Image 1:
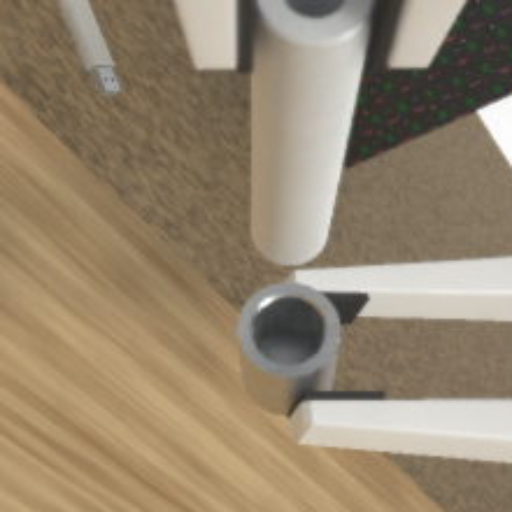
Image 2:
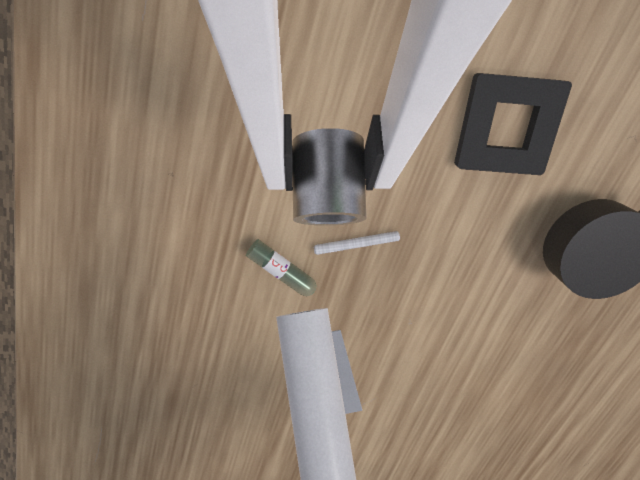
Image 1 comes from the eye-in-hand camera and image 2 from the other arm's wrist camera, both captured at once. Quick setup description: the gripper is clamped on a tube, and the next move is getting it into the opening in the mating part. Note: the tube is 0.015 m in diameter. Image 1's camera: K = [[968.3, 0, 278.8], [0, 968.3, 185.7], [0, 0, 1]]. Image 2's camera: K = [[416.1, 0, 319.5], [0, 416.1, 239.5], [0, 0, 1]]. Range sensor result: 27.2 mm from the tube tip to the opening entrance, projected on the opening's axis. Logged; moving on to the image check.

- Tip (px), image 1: (289, 229)
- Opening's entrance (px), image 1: (289, 328)
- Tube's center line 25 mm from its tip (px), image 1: (295, 175)
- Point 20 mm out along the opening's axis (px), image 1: (290, 286)
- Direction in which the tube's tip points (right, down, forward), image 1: [-0.03, 0.41, 0.91]
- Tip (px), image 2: (301, 312)
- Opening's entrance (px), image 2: (329, 219)
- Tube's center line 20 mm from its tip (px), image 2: (313, 383)
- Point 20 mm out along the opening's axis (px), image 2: (331, 286)
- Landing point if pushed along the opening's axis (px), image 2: (300, 219)
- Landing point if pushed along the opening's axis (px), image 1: (287, 291)
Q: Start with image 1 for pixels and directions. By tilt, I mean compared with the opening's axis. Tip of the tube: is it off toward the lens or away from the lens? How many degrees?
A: Away from the lens, 8°
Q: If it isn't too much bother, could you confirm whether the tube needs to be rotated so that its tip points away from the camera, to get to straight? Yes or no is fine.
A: No
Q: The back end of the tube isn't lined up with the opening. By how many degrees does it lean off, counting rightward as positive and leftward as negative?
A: +2°
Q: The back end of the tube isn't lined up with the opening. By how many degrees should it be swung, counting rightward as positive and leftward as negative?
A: -2°
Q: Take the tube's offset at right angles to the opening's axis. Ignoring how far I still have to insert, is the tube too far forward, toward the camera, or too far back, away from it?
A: It's too far back.
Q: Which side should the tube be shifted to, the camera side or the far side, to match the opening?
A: The camera side, 9 mm.
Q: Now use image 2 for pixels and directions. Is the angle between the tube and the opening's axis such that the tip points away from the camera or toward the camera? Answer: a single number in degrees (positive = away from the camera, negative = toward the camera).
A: 0
